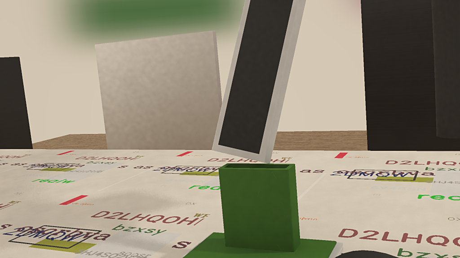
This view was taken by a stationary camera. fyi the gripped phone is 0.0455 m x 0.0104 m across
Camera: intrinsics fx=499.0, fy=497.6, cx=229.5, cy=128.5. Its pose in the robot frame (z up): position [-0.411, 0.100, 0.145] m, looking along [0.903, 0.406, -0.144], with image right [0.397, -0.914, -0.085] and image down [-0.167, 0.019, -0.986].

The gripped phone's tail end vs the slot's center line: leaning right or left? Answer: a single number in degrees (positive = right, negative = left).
17
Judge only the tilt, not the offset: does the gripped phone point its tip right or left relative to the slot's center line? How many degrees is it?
Left, 17°
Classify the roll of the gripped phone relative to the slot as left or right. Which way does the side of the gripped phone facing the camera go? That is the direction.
Left
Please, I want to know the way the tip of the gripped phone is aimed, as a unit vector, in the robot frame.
[-0.27, 0.21, -0.94]
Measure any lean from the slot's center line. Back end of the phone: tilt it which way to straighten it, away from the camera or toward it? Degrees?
Toward the camera, 10°
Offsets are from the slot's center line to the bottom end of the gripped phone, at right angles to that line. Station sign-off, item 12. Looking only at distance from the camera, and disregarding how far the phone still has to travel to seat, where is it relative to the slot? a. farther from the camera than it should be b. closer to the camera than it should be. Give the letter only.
a
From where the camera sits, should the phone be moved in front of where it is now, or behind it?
in front
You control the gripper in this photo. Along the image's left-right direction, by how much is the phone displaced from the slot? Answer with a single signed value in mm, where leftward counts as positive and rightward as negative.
+10.9 mm
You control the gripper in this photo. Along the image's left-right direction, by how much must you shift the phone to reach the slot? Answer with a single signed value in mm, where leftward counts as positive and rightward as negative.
-10.9 mm
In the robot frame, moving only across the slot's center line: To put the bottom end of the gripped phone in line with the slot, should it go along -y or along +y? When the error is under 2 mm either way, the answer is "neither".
-y
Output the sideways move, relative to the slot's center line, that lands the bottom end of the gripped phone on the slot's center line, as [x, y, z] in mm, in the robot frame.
[-5.4, -14.1, 0.0]
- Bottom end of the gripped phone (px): [240, 156]
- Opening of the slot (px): [256, 166]
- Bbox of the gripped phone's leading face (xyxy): [210, 149, 270, 163]
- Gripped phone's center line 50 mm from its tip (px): [255, 89]
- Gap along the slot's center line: 5.6 mm
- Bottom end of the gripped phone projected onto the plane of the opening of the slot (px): [240, 164]
